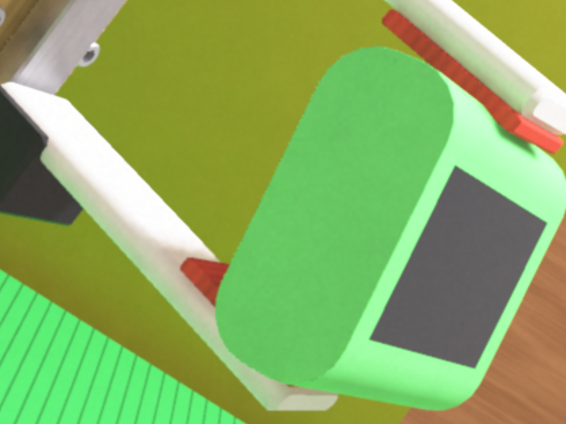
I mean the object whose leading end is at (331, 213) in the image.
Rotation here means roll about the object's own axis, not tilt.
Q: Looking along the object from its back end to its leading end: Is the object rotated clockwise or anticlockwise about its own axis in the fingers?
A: clockwise
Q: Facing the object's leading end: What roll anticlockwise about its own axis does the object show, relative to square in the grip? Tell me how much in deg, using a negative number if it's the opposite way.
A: 16.6
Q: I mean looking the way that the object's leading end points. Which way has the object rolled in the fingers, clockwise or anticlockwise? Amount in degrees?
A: clockwise, 16.6 deg
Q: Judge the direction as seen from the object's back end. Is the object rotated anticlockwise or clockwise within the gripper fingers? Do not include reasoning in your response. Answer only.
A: clockwise
